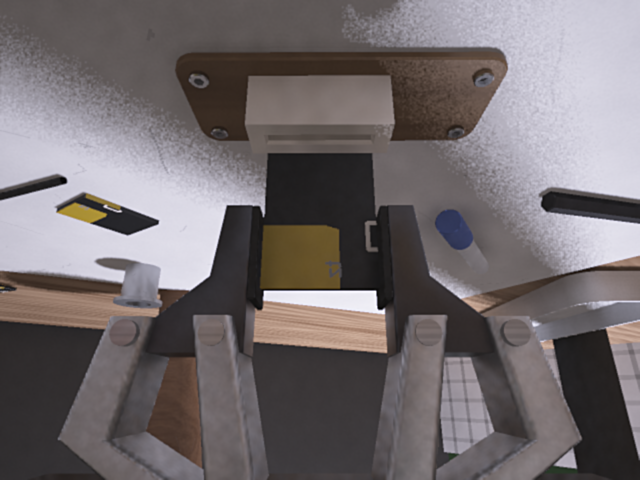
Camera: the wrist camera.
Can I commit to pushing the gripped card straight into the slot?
Yes. It's lined up and straight, so push it straight in.

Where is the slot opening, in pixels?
(319, 139)

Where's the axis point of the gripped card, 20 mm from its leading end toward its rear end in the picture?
(319, 235)

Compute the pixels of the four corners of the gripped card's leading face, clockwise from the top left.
(267, 152), (372, 152), (371, 157), (268, 157)

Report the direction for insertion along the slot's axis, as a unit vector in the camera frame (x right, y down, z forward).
[0.00, -0.93, 0.36]

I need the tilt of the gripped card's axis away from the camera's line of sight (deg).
57

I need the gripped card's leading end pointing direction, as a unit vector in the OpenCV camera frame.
[0.00, -0.93, 0.36]

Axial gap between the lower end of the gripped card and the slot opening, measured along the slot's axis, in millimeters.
4 mm

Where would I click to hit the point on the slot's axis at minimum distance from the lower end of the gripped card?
(319, 154)

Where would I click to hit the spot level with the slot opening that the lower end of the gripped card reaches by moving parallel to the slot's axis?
(319, 139)

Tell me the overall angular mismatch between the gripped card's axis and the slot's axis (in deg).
0
